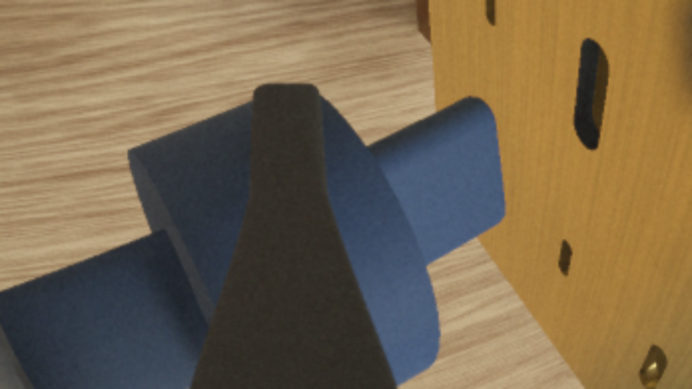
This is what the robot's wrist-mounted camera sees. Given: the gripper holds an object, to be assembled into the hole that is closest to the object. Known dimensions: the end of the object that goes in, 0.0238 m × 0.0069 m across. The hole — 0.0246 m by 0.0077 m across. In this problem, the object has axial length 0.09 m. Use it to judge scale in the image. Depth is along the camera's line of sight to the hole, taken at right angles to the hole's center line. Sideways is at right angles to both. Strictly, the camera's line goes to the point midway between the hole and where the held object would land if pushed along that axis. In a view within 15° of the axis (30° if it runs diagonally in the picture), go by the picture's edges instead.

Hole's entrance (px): (590, 97)
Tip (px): (488, 160)
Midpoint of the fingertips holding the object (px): (289, 245)
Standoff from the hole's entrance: 22.3 mm
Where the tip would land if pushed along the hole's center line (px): (599, 104)
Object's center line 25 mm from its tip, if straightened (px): (341, 224)
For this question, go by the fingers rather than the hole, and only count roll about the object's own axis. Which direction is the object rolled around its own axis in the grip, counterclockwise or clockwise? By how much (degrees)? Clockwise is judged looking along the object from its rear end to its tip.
17° counterclockwise
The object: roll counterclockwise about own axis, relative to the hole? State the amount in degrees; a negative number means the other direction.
17
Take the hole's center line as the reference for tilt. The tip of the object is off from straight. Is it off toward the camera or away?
away
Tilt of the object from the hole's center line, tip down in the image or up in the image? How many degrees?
4° up
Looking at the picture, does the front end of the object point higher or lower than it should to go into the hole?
higher
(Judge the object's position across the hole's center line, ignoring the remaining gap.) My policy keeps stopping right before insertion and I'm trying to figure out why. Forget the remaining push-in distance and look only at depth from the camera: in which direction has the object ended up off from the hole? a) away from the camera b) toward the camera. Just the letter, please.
b
